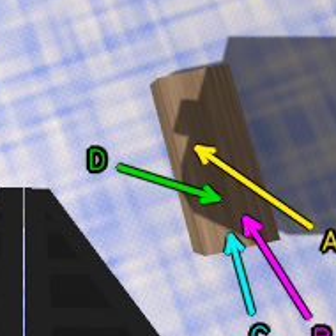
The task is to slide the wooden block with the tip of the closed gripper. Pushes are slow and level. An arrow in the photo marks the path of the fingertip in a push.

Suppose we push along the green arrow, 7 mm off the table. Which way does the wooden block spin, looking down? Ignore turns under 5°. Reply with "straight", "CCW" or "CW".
CCW
